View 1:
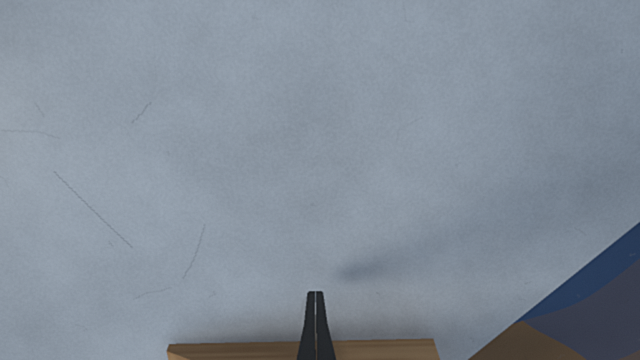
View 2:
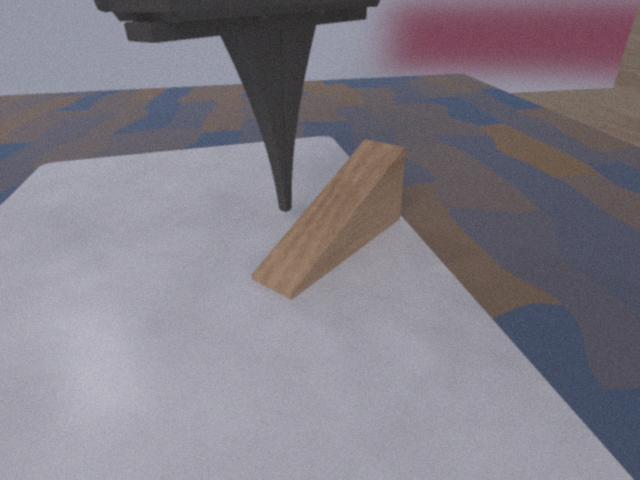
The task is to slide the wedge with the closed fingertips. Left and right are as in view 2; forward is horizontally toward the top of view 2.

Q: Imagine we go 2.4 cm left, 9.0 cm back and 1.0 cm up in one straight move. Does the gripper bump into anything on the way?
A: No.
